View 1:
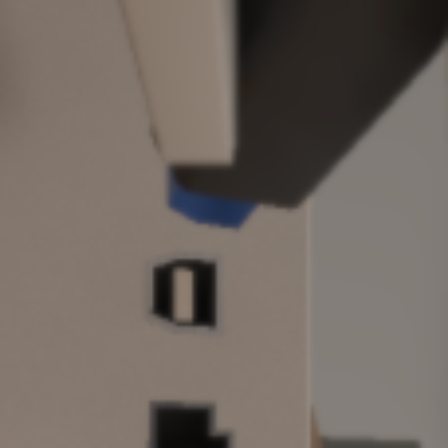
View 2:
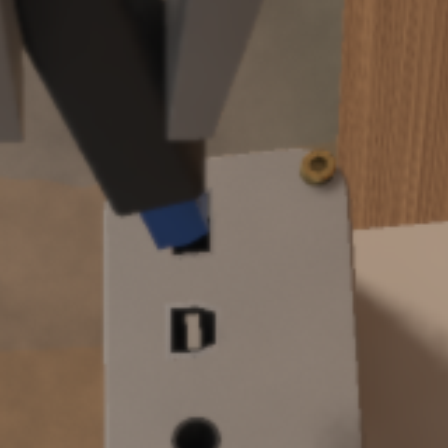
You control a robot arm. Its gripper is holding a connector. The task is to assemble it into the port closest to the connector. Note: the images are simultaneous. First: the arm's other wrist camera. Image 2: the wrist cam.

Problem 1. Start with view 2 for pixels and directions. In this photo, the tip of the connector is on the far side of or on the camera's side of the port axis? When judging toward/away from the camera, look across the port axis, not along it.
Far side

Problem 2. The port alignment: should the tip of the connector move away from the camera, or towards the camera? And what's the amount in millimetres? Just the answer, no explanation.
1.5 mm towards

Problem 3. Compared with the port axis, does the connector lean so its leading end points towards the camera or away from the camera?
Towards

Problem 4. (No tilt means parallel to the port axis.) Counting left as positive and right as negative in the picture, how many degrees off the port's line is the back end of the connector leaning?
11°

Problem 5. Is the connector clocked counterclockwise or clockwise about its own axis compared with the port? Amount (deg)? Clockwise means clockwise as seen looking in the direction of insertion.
0°

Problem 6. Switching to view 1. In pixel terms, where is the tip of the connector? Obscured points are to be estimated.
[202, 185]

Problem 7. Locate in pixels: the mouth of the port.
[184, 292]

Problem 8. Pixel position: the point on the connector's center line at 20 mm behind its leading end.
[268, 89]

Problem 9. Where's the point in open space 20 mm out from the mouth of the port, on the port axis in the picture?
[194, 220]

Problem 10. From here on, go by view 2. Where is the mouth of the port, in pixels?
[193, 329]

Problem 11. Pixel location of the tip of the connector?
[182, 221]

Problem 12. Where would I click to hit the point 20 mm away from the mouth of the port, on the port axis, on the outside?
[187, 270]

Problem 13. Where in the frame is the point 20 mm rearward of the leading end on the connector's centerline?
[140, 124]

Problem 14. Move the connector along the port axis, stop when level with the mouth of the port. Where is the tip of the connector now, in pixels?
[192, 321]

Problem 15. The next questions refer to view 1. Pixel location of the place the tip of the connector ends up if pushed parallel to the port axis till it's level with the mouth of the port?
[184, 304]

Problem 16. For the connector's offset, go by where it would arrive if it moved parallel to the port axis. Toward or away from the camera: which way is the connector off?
Toward the camera

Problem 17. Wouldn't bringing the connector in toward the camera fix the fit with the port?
No
